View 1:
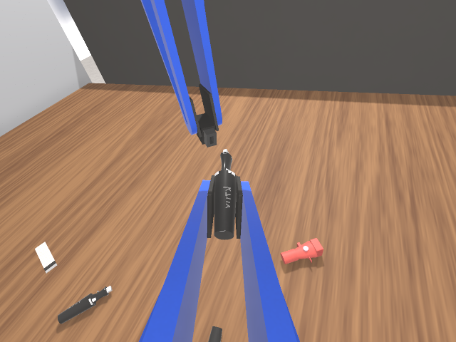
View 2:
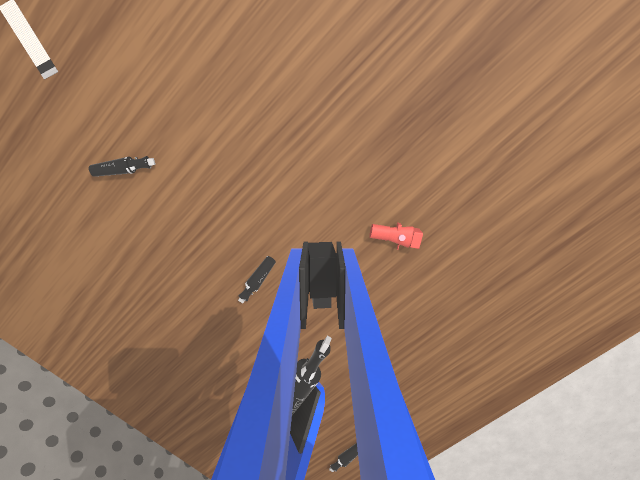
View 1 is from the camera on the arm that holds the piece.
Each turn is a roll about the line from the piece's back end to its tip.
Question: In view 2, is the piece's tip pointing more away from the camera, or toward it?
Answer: Toward

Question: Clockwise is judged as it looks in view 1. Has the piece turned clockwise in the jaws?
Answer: No

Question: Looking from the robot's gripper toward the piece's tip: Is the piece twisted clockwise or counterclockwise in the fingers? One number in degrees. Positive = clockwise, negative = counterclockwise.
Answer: -22.1
